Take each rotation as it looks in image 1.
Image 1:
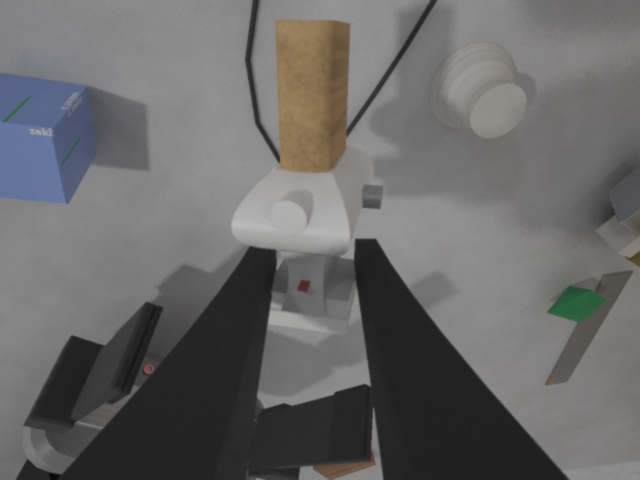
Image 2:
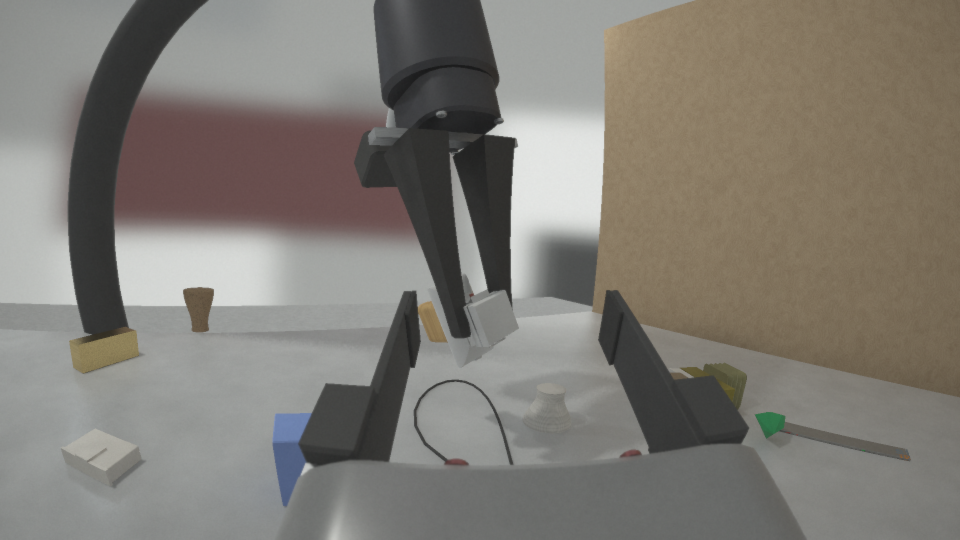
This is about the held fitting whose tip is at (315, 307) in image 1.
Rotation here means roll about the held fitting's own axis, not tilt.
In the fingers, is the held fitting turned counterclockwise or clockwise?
Clockwise
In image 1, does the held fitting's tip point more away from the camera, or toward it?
Away
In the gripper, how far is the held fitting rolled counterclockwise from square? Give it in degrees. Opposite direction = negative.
-12
